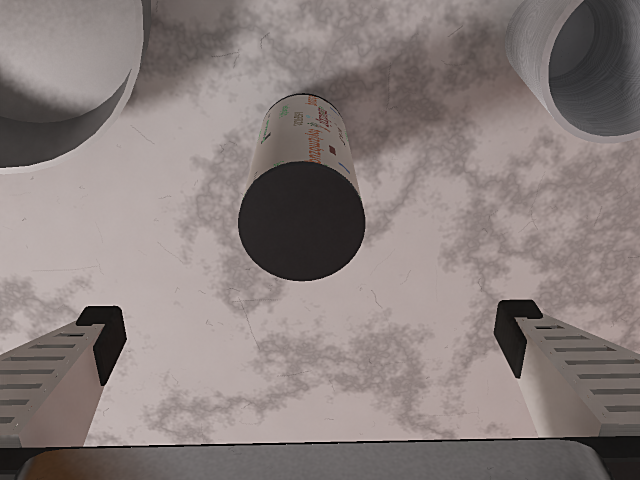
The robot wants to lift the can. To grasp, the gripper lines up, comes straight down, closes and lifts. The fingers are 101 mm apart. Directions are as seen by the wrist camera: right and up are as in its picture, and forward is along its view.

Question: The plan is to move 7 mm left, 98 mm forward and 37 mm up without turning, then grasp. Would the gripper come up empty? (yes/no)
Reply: no

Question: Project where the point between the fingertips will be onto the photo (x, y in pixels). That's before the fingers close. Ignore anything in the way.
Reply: [297, 205]

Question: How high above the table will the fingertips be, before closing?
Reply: 116 mm
